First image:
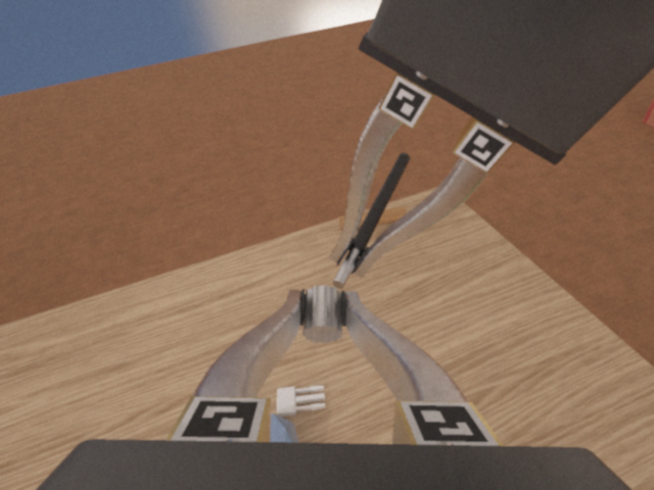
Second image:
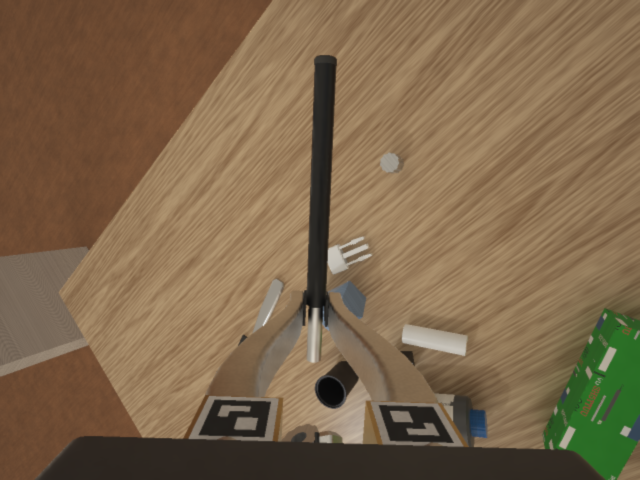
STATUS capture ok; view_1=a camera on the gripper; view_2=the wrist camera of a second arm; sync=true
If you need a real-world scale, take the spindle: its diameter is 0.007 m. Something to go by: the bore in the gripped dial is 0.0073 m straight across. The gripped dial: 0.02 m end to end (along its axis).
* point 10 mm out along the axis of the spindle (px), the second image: (313, 378)
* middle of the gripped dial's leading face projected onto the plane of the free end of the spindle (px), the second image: (300, 384)
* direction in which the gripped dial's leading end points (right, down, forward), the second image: [-0.36, -0.93, -0.12]
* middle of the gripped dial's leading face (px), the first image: (323, 295)
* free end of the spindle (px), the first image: (338, 284)
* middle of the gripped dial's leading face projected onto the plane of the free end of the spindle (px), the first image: (343, 258)
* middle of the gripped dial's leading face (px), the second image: (298, 438)
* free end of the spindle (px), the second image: (313, 358)
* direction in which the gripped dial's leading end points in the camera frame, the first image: [0.00, -0.79, 0.62]
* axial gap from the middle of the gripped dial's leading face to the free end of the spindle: 25.0 mm

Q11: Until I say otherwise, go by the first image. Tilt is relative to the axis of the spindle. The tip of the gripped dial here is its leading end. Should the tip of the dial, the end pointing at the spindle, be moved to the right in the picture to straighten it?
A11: Yes

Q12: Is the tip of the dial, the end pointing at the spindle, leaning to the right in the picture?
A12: No
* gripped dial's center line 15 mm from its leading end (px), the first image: (322, 323)

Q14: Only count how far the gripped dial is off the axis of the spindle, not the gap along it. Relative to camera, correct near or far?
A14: Far

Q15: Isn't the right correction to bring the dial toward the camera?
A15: No
